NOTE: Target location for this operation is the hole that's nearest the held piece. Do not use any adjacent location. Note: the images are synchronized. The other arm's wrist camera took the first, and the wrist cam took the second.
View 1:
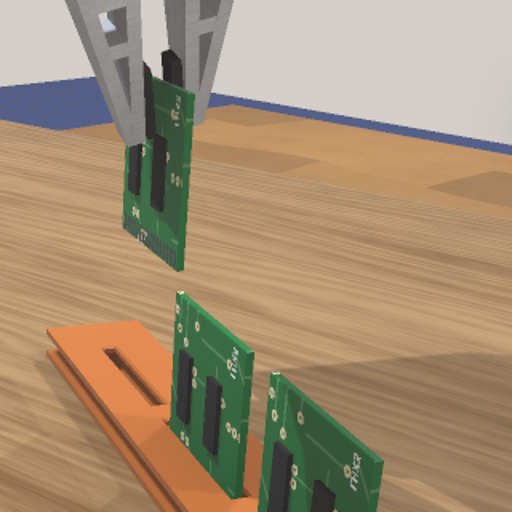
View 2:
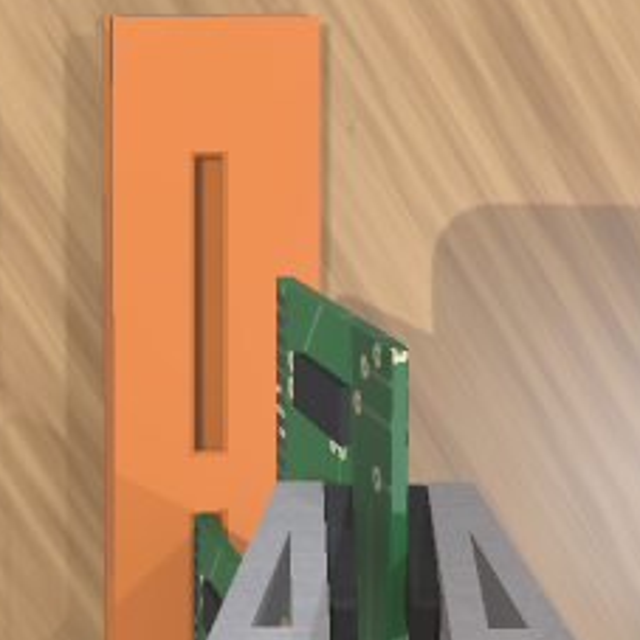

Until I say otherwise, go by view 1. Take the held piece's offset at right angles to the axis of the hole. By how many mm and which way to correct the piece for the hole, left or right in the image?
3 mm left

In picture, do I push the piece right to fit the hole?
No

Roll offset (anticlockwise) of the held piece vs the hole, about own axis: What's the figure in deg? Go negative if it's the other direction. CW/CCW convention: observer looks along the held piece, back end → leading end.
0

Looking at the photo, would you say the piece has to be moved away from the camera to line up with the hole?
Yes

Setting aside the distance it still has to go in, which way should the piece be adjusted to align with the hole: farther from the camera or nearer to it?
Farther

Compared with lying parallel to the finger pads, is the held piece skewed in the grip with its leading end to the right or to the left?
left

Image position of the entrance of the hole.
(132, 373)

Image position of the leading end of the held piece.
(151, 248)

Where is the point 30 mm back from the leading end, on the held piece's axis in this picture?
(158, 103)

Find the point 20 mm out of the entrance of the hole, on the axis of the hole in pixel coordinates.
(135, 291)

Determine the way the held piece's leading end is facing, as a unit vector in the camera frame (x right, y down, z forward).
[-0.05, 0.90, 0.43]

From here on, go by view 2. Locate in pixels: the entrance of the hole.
(209, 304)

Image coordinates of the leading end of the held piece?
(283, 441)

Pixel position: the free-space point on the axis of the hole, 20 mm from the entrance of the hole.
(249, 339)

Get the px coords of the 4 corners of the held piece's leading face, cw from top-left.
(275, 276), (291, 275), (290, 603), (274, 605)

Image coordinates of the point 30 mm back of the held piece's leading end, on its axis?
(380, 534)

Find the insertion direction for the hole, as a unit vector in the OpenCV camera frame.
[-0.25, -0.06, 0.97]

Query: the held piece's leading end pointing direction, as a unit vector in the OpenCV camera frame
[-0.26, -0.06, 0.96]

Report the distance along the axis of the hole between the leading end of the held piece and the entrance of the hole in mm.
32 mm

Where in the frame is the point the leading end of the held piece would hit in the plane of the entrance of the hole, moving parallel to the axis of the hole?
(213, 370)

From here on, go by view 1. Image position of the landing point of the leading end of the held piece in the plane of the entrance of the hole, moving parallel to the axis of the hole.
(145, 386)

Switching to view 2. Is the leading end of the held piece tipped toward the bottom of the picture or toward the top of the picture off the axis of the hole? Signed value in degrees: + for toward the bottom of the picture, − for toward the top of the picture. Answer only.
0

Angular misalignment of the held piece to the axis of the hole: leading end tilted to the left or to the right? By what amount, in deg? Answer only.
left, 1°
